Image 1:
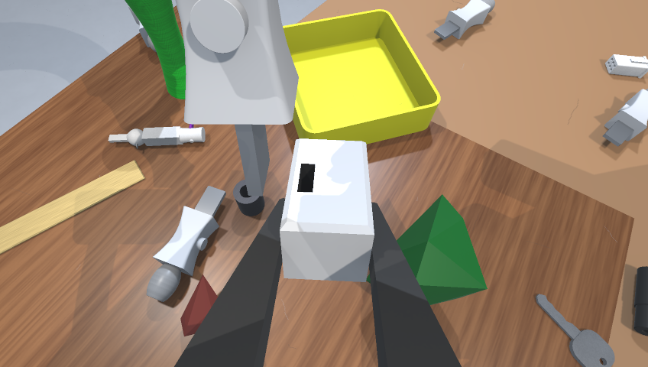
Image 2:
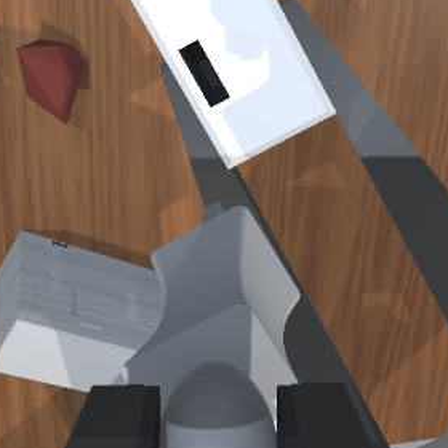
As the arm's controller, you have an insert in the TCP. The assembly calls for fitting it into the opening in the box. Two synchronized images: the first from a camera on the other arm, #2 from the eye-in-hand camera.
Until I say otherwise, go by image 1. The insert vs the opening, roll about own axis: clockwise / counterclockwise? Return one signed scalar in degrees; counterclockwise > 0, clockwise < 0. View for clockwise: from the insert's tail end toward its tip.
2
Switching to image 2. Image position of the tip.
(227, 229)
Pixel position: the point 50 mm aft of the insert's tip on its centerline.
(222, 366)
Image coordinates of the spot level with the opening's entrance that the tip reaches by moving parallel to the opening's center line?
(227, 193)
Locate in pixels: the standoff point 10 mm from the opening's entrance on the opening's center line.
(203, 83)
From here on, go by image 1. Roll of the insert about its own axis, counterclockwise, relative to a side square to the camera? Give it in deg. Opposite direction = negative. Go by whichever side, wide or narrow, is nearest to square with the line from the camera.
-14
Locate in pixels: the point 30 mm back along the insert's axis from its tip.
(240, 53)
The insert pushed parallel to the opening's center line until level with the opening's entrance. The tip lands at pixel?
(267, 237)
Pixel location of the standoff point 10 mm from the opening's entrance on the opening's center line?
(306, 153)
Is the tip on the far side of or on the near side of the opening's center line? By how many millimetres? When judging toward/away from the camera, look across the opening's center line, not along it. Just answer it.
Near side, 25.1 mm
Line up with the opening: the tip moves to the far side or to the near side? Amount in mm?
Far side, 25.1 mm
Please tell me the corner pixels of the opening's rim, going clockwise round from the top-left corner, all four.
(301, 163), (315, 164), (312, 192), (297, 191)
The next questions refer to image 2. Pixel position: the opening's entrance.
(204, 74)
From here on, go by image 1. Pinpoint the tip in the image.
(259, 178)
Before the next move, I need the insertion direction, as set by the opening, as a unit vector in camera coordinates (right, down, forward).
[-0.02, 0.75, 0.66]
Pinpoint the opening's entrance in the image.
(306, 177)
